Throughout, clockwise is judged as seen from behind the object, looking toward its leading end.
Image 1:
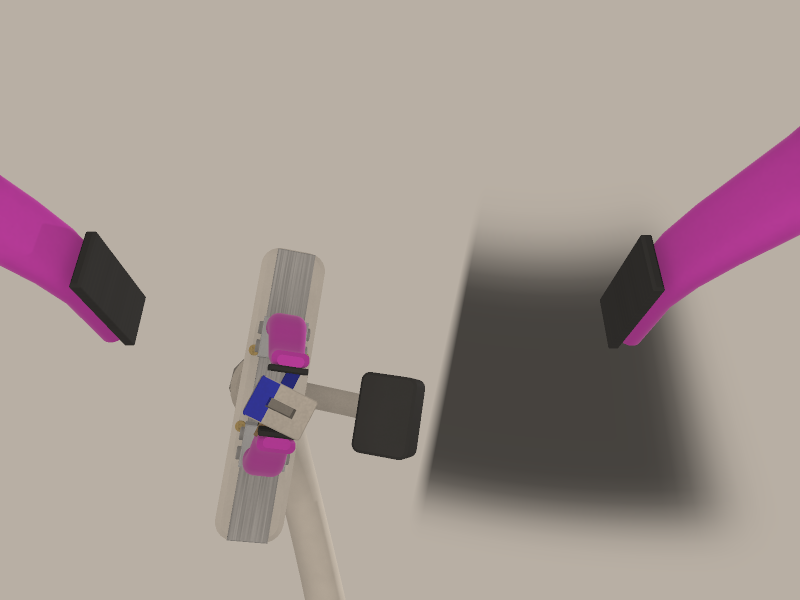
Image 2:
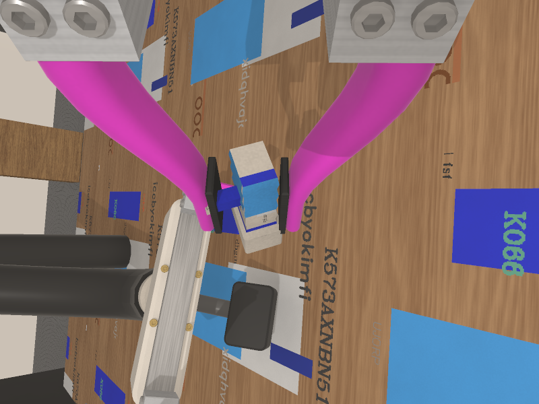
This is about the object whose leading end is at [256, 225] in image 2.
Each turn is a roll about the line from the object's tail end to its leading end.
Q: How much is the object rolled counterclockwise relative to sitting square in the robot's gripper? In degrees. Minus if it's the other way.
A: 18.4
